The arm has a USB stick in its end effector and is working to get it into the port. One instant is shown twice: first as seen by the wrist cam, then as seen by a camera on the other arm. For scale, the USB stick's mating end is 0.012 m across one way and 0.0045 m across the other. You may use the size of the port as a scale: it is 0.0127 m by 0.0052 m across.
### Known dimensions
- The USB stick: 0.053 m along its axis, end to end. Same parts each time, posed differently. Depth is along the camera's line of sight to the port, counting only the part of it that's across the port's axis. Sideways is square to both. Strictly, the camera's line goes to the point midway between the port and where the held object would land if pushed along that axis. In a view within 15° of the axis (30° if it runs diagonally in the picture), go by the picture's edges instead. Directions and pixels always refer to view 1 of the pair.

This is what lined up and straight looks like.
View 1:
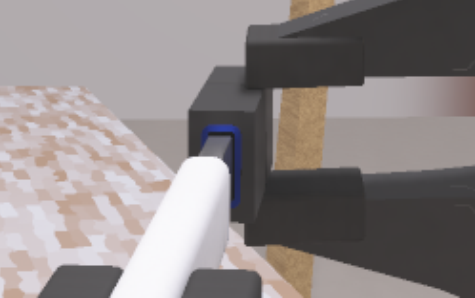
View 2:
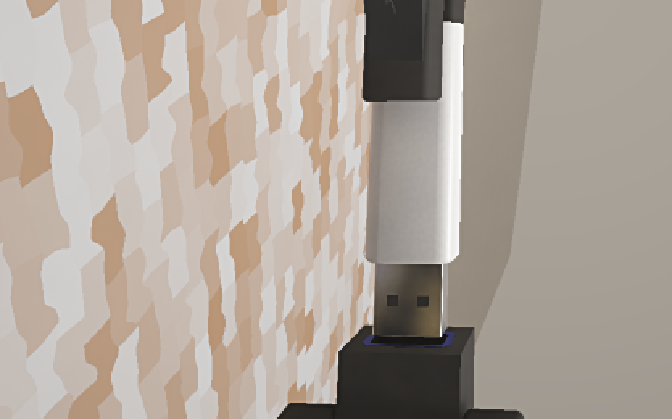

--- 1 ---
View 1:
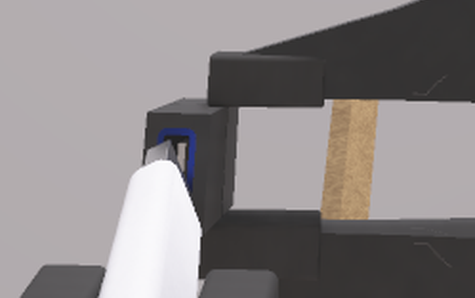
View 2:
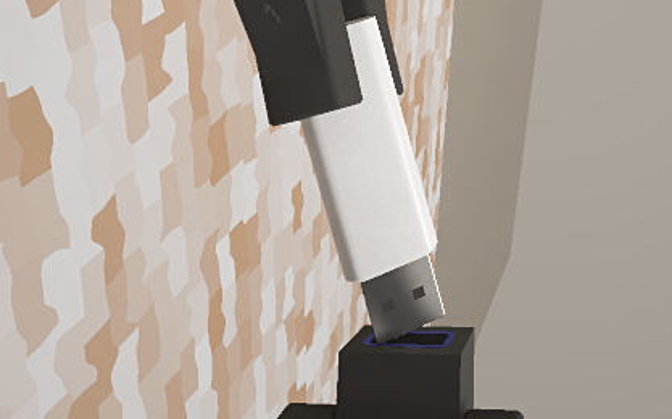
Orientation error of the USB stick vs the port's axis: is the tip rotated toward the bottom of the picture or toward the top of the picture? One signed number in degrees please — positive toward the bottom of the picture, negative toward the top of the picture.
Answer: -14
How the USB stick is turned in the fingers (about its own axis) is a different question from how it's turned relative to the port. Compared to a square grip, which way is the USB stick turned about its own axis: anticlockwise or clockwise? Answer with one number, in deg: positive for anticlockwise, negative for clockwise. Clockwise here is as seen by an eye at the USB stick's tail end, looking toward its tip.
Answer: 22

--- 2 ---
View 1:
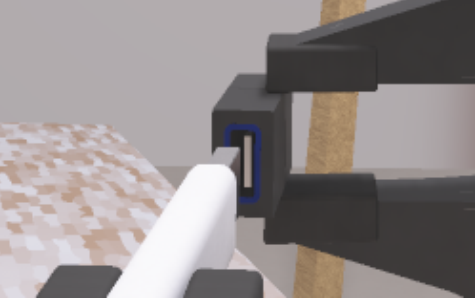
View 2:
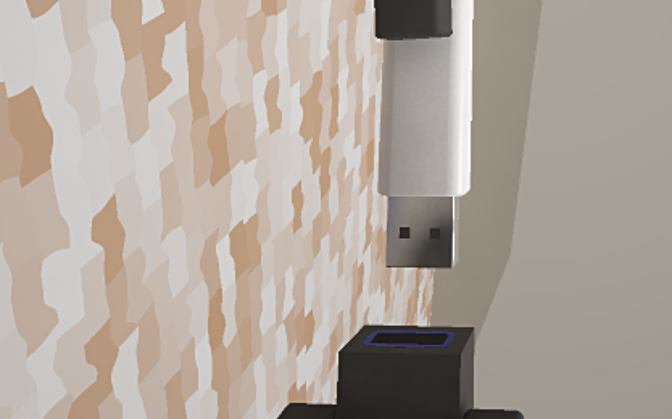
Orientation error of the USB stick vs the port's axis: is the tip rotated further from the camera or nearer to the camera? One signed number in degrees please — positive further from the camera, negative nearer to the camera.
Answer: 0

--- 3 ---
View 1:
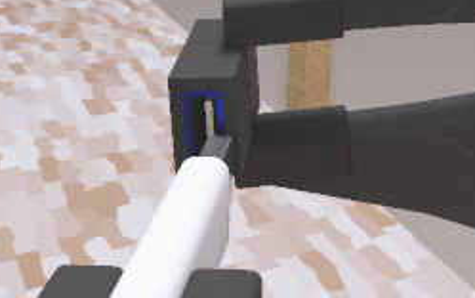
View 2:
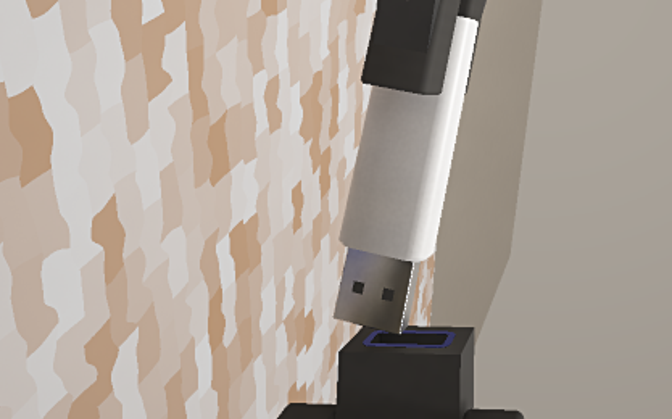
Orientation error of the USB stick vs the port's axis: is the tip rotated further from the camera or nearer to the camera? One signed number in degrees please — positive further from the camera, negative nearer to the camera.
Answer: 10
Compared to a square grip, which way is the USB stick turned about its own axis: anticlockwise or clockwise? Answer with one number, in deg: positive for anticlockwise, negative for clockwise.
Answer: 0
